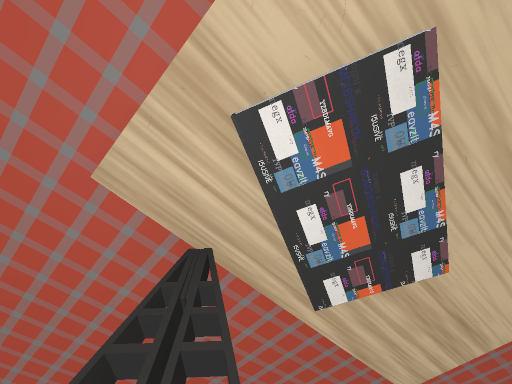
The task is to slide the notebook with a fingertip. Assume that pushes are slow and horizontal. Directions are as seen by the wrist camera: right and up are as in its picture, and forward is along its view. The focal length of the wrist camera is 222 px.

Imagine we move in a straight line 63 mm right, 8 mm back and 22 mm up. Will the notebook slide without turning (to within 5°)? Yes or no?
Yes
